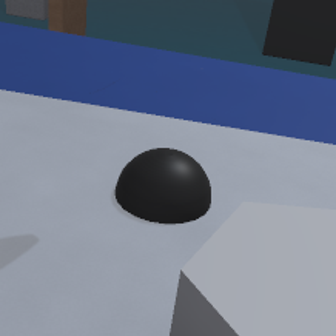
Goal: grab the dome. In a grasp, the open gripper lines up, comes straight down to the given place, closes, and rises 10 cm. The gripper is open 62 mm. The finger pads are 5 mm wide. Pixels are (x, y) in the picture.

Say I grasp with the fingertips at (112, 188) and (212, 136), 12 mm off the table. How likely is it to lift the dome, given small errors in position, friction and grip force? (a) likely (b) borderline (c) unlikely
b
